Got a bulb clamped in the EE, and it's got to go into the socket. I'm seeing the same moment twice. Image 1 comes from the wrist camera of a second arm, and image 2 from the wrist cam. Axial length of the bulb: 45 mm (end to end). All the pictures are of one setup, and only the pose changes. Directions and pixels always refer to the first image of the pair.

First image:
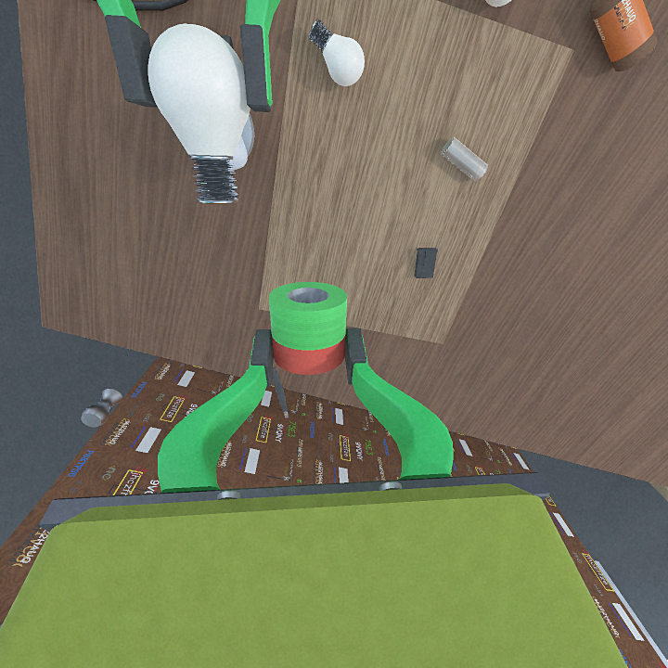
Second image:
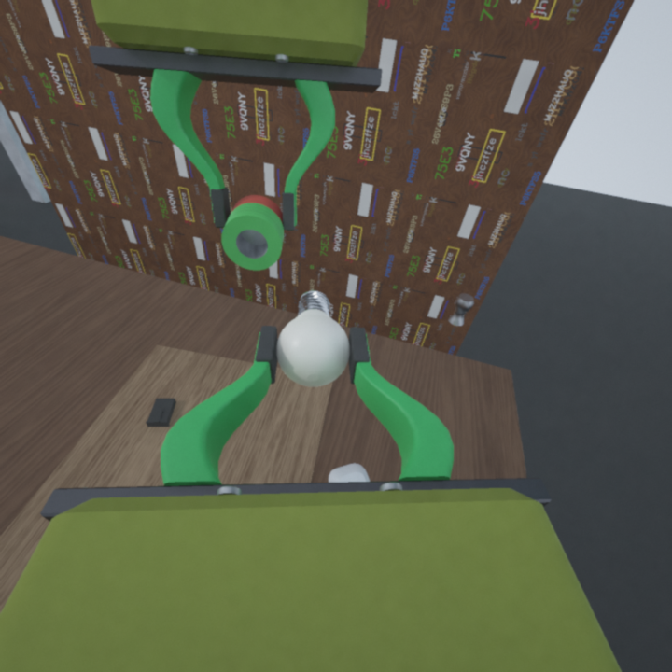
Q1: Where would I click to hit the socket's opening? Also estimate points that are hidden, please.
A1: [308, 295]

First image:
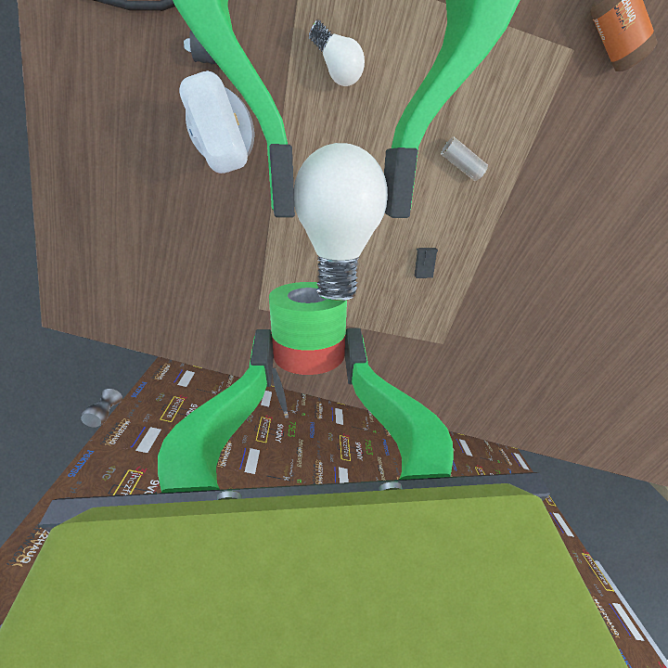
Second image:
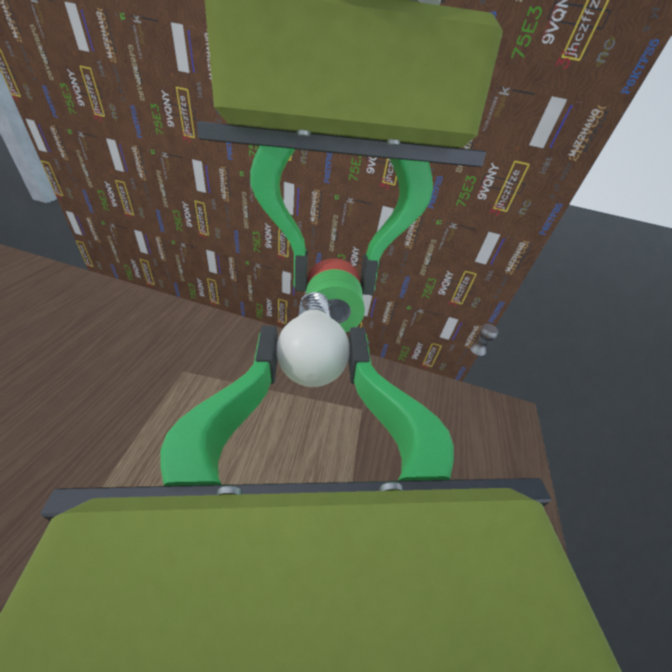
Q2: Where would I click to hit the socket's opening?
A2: [308, 295]

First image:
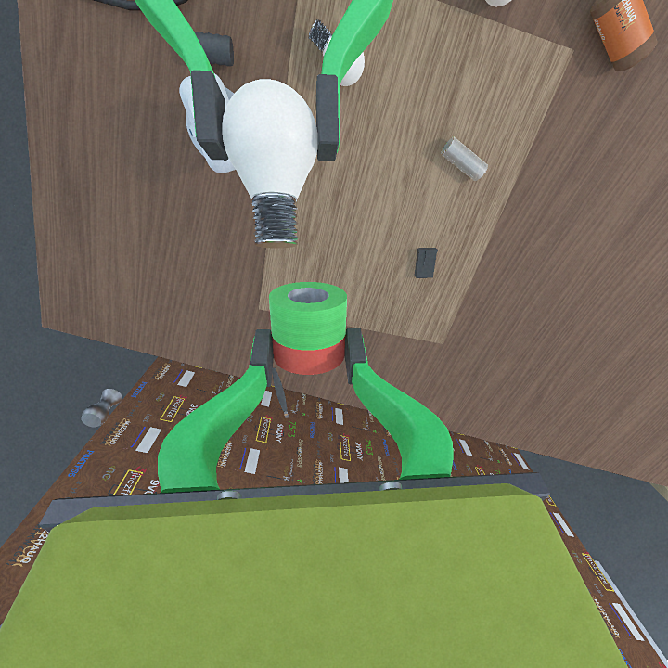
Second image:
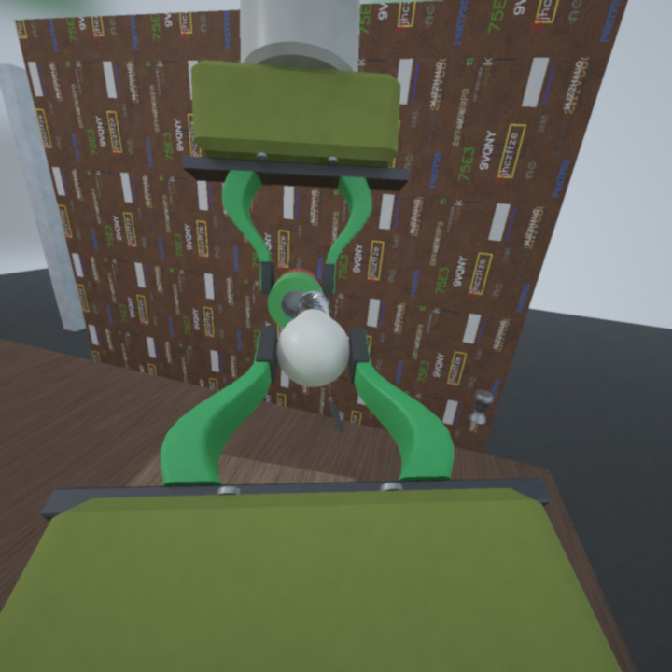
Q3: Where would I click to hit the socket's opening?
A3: [308, 295]

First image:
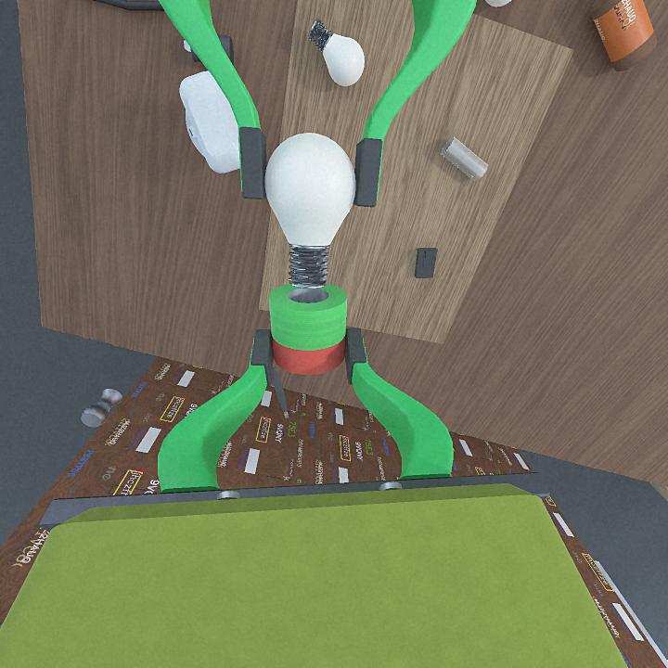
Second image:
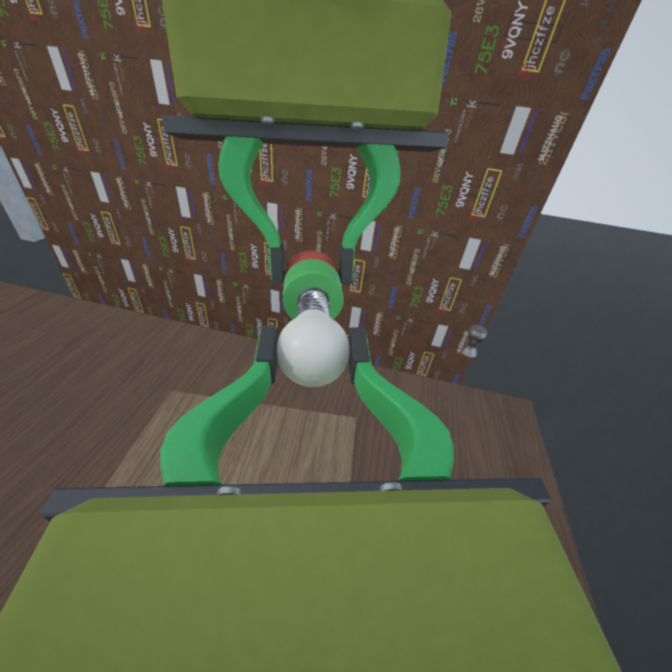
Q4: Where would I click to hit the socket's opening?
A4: [308, 295]

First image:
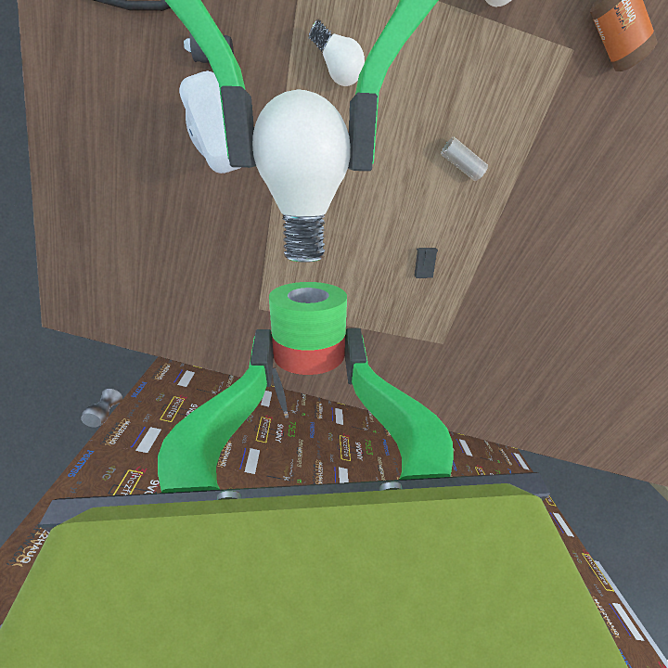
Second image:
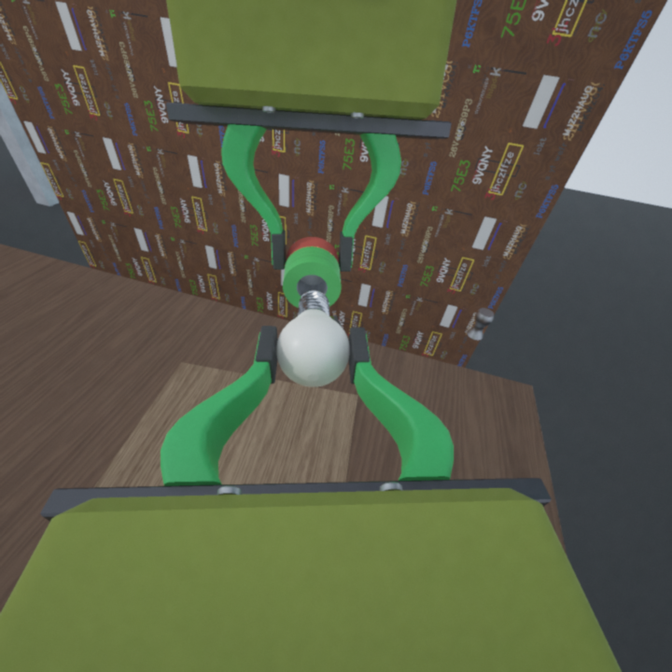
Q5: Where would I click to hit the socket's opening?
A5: [308, 295]
